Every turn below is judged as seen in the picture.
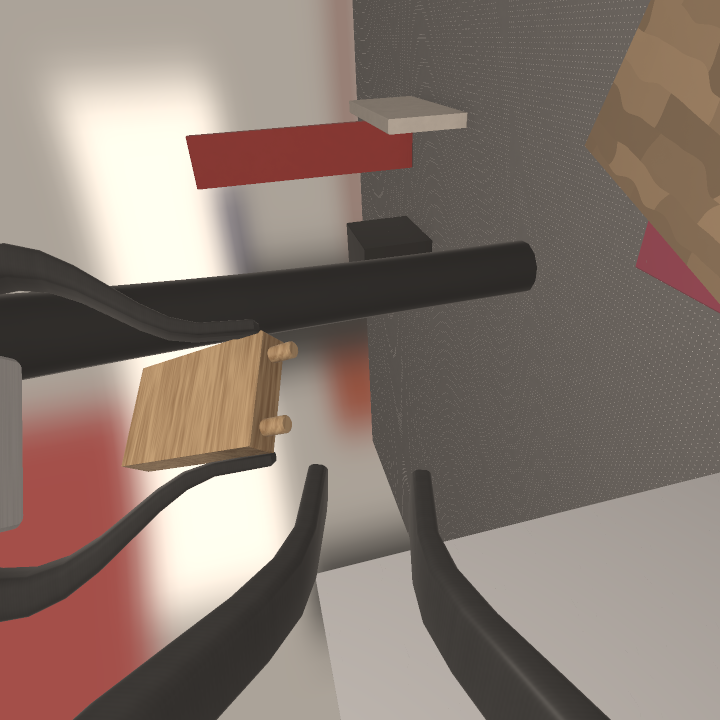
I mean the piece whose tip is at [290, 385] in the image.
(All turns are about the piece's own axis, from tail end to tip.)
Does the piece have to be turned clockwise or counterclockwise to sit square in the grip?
Counterclockwise
